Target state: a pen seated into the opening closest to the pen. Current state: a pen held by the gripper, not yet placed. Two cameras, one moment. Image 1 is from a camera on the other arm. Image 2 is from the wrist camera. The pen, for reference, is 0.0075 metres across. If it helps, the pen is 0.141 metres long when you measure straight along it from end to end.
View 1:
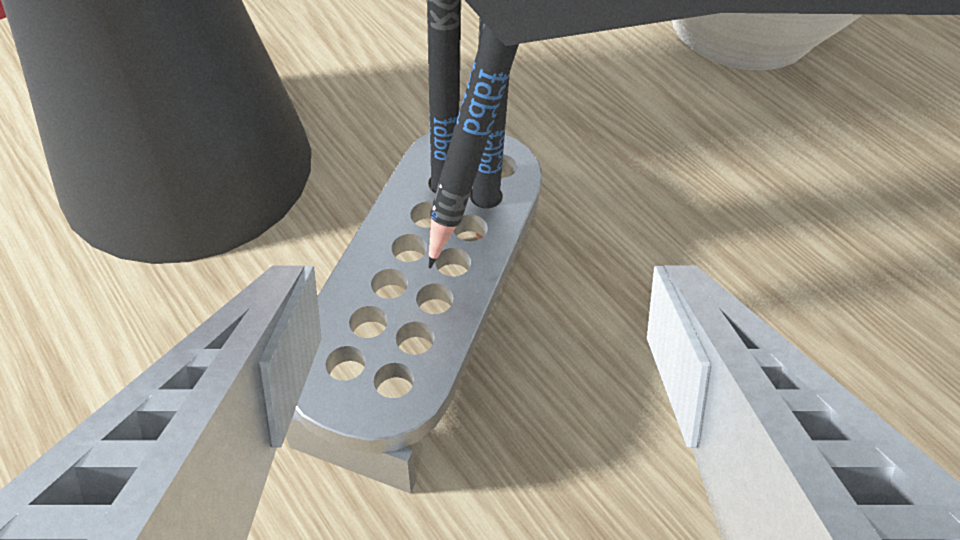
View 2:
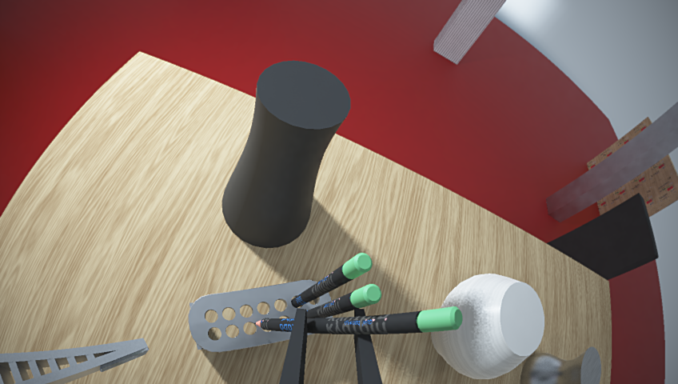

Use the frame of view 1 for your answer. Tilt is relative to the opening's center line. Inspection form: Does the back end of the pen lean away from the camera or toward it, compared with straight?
The back end leans 15° away from the camera.
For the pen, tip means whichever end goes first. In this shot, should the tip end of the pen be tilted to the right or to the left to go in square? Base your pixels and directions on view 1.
It should be tilted to the right.
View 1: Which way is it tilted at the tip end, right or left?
left
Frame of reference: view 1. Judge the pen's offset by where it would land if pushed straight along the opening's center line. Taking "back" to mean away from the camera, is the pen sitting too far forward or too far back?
too far back
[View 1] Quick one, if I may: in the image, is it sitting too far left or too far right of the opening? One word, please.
left
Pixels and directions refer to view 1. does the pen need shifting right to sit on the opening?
yes
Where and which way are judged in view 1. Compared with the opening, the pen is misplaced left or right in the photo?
Left
